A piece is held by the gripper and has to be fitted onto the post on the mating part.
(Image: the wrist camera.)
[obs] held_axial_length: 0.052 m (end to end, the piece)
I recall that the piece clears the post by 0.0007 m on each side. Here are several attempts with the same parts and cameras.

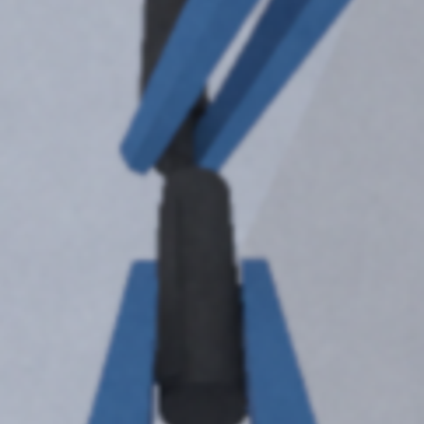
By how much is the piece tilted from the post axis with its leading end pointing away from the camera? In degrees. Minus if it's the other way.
11
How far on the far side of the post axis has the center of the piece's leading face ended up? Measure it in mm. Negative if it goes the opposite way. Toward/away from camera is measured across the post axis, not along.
-5.2
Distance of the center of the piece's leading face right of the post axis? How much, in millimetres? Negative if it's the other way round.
4.6
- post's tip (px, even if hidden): (172, 196)
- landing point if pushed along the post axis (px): (195, 179)
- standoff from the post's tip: 3.6 mm

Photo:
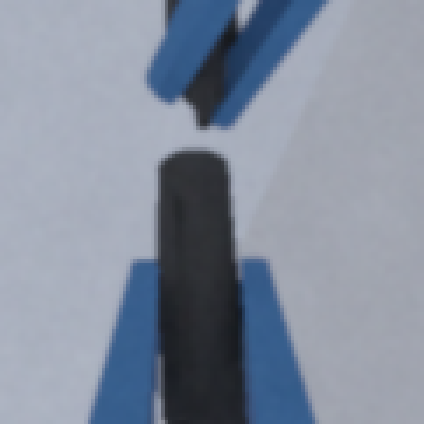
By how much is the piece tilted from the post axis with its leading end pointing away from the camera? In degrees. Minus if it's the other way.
-7
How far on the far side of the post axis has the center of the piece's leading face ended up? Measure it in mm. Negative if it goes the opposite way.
4.3
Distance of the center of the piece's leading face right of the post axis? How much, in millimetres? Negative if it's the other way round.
-2.1
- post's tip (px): (203, 124)
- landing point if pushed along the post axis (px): (193, 140)
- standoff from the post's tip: 7.2 mm

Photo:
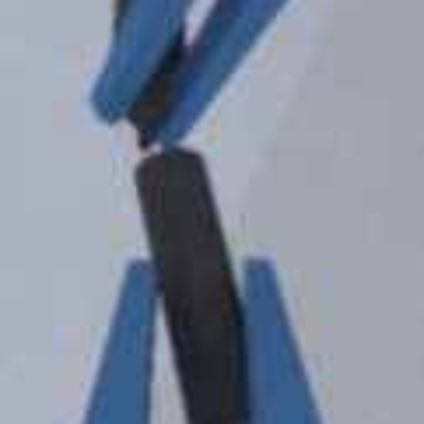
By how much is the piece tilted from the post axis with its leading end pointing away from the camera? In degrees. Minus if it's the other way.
-9
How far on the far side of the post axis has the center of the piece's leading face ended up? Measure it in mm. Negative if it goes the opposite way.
0.3
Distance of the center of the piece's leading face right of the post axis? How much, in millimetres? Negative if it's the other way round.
4.6
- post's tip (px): (145, 147)
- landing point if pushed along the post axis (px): (169, 149)
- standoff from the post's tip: 4.5 mm

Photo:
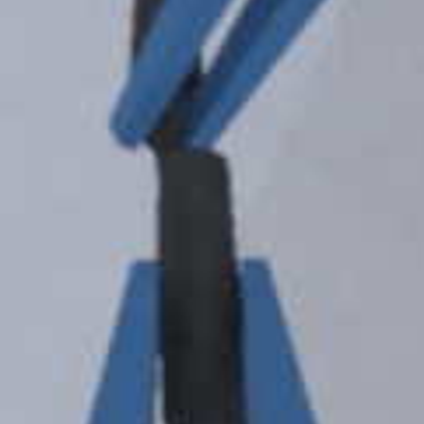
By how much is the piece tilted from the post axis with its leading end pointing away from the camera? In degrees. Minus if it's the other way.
-8
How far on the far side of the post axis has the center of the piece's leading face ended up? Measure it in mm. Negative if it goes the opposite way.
-4.7
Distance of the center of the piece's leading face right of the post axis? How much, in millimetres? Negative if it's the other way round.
5.6
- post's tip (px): (163, 172)
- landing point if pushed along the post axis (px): (193, 156)
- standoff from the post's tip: 2.6 mm
